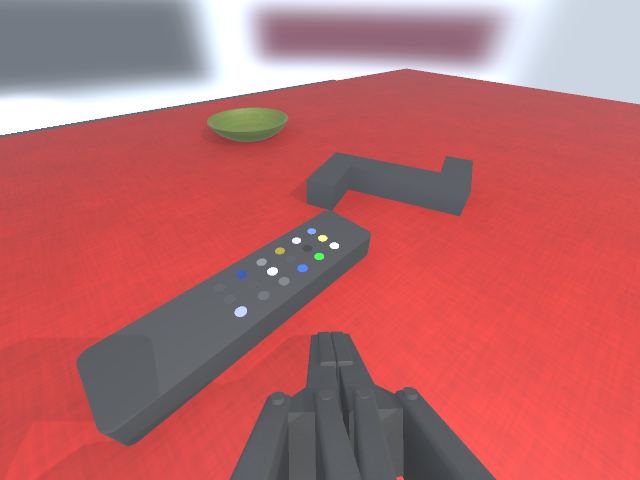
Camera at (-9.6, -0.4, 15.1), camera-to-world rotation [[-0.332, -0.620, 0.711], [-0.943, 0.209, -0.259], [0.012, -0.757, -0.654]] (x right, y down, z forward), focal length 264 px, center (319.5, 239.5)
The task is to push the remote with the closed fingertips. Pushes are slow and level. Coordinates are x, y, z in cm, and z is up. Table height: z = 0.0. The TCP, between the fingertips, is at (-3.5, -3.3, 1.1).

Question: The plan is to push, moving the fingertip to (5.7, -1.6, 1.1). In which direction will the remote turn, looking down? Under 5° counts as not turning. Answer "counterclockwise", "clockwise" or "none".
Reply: counterclockwise
